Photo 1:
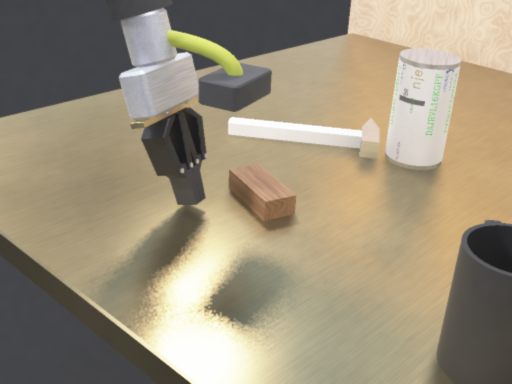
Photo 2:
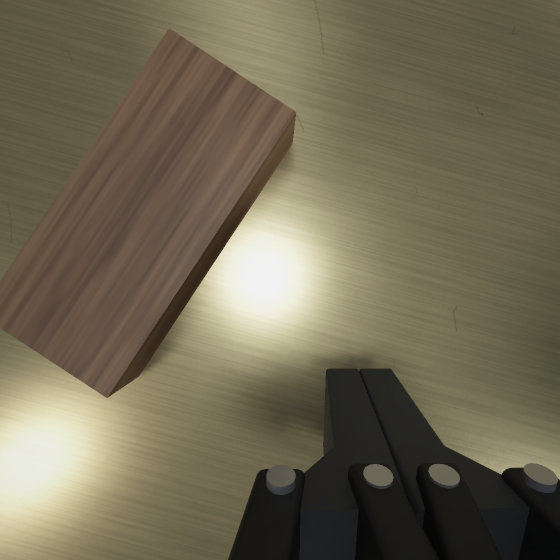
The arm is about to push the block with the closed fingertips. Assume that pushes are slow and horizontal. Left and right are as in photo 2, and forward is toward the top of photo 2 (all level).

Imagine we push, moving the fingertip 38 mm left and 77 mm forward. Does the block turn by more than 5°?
Yes.
